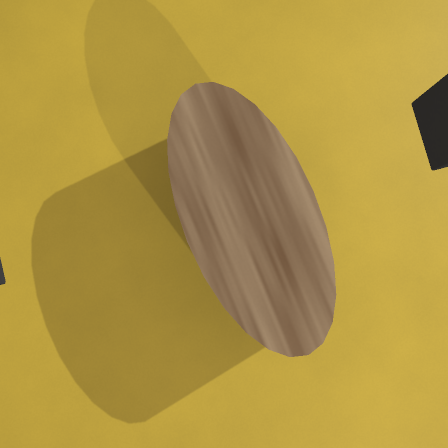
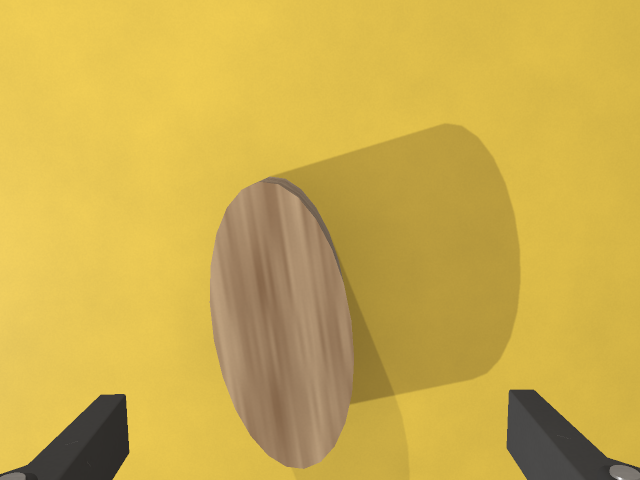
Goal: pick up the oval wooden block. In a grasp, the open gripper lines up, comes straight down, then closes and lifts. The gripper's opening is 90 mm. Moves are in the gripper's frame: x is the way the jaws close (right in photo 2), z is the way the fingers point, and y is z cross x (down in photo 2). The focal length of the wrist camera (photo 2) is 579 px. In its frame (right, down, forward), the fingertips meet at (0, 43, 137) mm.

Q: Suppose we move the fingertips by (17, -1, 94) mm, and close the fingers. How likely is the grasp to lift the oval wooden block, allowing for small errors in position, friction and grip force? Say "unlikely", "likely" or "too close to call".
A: unlikely

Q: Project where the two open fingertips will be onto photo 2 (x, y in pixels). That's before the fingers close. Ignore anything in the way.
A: (246, 311) and (473, 309)

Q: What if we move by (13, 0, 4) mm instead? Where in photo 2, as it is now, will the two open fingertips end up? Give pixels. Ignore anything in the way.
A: (184, 416) and (553, 411)

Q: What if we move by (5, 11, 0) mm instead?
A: (149, 469) and (524, 464)

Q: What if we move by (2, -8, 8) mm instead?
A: (144, 379) and (506, 375)
